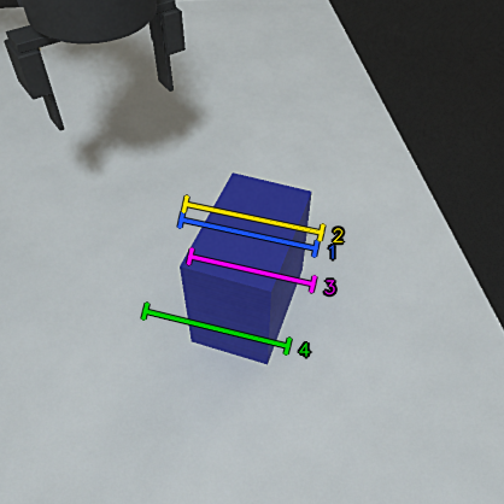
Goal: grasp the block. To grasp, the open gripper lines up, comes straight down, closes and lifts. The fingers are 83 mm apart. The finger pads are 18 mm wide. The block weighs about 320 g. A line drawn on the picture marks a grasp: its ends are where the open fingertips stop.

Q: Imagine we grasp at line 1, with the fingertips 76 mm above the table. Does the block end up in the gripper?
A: Yes
